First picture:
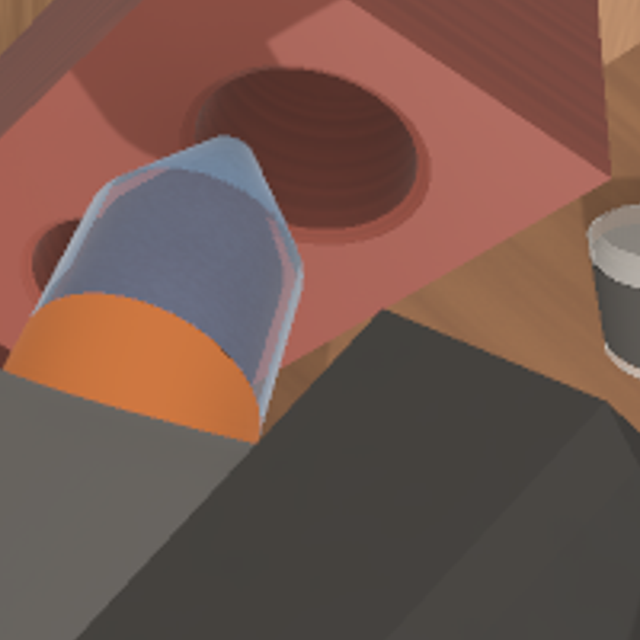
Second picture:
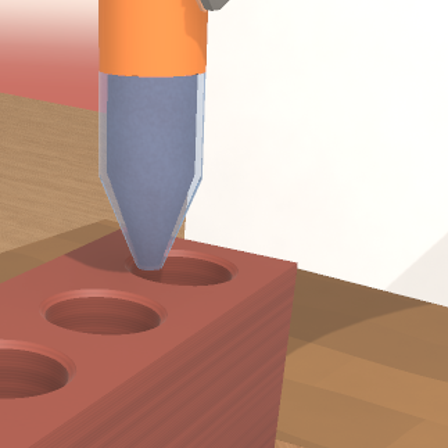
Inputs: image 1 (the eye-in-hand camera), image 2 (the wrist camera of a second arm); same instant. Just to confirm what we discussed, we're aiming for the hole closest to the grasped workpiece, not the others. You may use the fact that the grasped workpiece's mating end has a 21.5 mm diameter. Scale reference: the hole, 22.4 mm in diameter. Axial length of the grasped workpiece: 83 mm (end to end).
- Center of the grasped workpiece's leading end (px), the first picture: [228, 155]
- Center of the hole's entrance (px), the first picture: [299, 157]
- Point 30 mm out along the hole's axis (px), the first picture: [258, 337]
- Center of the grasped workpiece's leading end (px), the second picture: [149, 266]
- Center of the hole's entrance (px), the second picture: [181, 266]
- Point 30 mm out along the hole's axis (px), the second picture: [192, 128]
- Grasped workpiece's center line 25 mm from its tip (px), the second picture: [151, 150]
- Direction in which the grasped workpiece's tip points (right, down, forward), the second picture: [0.00, 0.93, 0.38]
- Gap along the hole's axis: 0 mm
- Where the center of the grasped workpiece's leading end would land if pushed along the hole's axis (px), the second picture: [149, 268]
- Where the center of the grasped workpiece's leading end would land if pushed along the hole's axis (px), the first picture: [229, 154]

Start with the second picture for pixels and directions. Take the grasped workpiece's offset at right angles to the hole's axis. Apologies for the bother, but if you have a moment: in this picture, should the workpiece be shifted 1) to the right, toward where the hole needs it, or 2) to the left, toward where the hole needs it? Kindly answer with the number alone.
1

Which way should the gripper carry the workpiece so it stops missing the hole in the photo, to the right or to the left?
It should carry it to the right.

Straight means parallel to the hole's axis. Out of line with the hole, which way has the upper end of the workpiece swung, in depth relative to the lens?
Away from the lens

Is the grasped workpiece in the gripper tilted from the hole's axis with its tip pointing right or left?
Right

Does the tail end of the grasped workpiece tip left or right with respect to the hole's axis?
Left

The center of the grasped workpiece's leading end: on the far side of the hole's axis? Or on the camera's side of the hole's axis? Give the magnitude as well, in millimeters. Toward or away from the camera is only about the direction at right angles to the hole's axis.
Camera's side, 3 mm

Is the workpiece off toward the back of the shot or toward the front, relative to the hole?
Toward the front

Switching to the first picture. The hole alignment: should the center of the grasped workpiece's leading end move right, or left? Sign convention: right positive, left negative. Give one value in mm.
7

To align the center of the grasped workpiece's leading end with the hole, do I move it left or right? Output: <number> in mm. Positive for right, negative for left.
7
